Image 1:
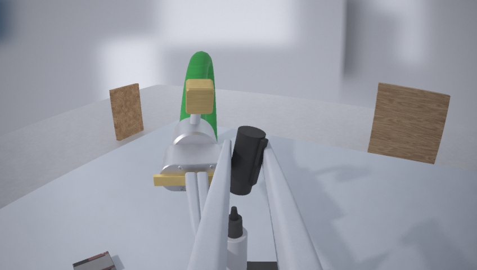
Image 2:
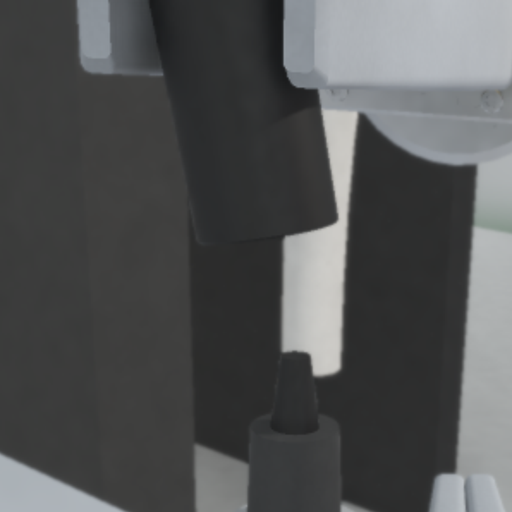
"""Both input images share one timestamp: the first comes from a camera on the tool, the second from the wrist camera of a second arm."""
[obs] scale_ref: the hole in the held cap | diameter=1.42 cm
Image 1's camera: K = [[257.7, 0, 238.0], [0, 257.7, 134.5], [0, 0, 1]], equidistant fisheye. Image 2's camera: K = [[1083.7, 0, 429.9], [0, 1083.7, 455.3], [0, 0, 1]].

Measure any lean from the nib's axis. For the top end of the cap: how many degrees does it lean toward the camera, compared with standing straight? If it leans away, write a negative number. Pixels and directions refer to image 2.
-5°
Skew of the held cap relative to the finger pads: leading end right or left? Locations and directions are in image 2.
right
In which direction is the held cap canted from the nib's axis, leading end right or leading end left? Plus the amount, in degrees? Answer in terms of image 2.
10° right
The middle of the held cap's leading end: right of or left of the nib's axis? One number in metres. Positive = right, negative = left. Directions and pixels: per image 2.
-0.0035
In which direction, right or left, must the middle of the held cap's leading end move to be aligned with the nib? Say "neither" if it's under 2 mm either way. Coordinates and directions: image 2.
right
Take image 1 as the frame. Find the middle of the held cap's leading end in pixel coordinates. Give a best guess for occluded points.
x=238, y=188
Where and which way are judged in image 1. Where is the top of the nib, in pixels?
x=234, y=207
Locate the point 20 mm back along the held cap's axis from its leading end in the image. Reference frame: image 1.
x=244, y=163
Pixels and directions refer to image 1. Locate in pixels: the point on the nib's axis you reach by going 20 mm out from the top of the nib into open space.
x=233, y=184
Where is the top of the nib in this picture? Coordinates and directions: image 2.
x=295, y=355
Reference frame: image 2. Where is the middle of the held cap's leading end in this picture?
x=268, y=231
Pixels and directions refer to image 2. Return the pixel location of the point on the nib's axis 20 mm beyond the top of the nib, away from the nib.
x=297, y=198
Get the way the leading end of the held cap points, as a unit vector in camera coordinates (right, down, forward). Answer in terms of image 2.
[0.13, 0.94, 0.32]
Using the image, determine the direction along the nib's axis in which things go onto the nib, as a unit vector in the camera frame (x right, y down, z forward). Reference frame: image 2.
[-0.06, 0.92, 0.38]
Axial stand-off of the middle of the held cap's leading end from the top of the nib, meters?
0.0159 m
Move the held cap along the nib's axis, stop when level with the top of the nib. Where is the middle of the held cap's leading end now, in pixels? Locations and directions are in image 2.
x=268, y=356
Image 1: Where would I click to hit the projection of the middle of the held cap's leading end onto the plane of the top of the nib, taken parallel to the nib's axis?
x=238, y=206
